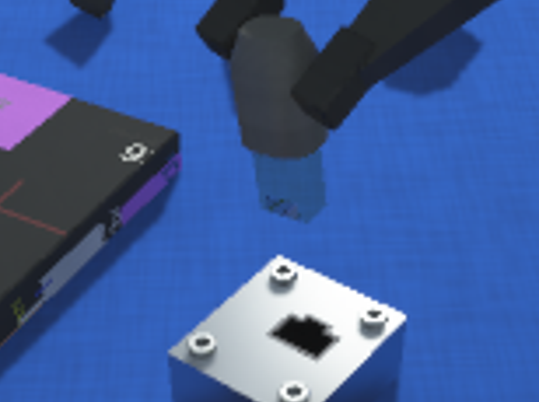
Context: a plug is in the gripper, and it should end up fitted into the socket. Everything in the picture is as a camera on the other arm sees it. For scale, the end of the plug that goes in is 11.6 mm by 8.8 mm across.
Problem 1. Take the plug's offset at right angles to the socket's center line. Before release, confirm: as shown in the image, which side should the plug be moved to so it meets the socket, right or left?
Right
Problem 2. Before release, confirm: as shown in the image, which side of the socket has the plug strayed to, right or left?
Left
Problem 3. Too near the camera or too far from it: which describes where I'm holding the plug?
Too far from it.
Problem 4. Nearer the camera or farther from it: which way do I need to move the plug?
Nearer the camera.
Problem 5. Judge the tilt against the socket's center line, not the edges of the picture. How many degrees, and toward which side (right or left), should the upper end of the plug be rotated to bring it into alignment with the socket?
7.1° to the right
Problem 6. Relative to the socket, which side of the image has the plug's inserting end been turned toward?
Right
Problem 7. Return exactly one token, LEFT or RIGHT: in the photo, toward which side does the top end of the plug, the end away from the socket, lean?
LEFT
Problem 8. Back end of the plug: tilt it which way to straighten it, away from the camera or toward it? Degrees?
Toward the camera, 5.4°
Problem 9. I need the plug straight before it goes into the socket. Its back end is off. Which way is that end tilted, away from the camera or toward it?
Away from the camera.
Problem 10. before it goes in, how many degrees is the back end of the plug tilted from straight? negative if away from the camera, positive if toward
-5.4°
